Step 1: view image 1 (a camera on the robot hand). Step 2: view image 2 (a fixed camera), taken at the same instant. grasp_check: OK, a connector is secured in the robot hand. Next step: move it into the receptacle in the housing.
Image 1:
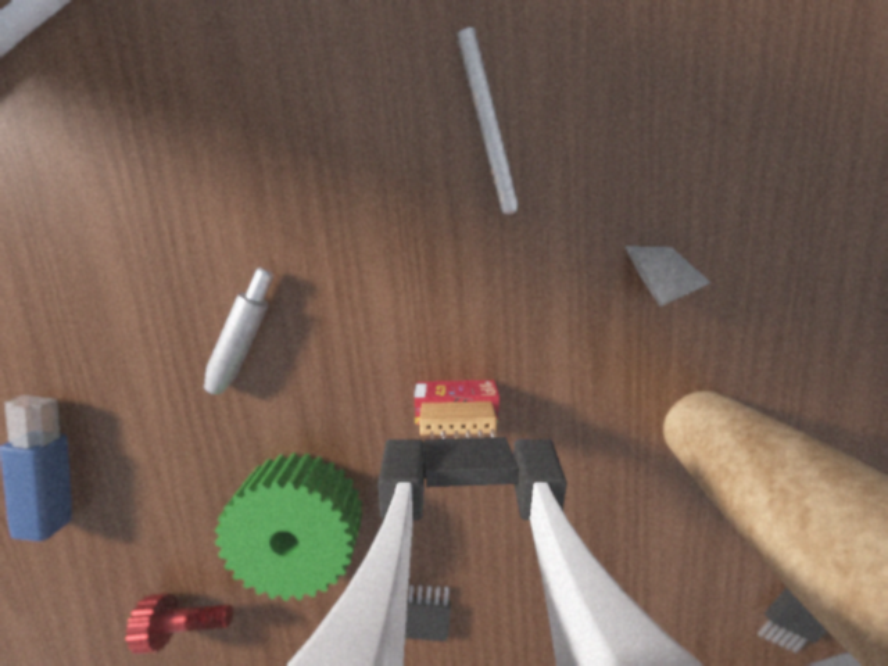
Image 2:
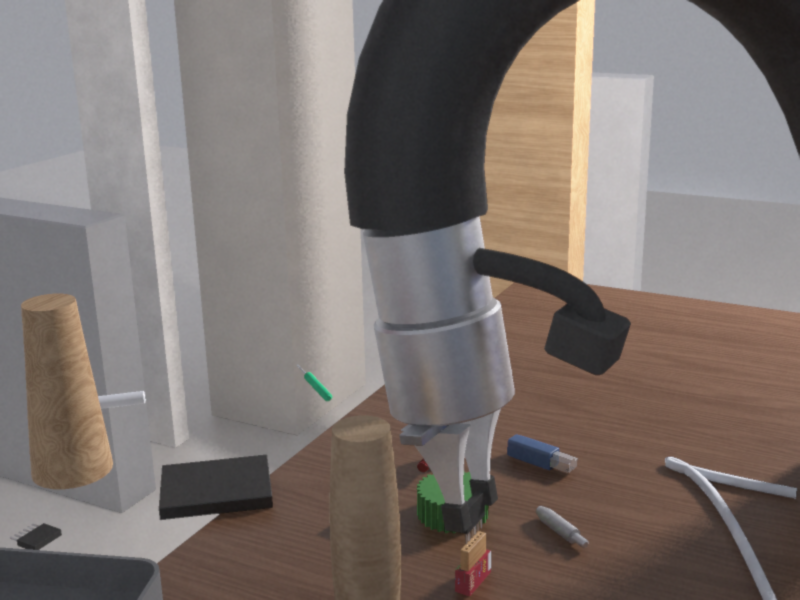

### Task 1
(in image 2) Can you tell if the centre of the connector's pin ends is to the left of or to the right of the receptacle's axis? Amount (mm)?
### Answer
0.2 mm right
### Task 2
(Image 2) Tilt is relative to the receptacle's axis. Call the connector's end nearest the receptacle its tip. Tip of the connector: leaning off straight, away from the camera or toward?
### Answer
Away
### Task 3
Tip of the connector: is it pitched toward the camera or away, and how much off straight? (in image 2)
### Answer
Away, 3°
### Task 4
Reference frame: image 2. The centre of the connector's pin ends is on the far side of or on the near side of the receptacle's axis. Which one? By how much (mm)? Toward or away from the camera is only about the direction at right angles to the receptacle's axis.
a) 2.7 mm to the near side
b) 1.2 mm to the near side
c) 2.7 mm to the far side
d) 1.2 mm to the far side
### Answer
b
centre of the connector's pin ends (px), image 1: (461, 431)
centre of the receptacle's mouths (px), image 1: (458, 427)
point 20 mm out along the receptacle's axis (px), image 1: (460, 461)
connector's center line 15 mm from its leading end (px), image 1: (468, 457)
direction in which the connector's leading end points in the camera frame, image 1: [-0.06, -0.23, 0.97]
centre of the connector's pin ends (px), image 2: (473, 535)
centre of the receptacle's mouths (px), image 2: (473, 541)
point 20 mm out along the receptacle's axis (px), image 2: (473, 510)
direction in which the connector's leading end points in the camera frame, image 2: [0.05, 0.92, 0.39]
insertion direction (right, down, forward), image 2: [0.02, 0.94, 0.34]
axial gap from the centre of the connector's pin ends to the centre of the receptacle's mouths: 4.4 mm
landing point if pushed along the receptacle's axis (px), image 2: (473, 542)
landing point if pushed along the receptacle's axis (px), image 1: (461, 424)
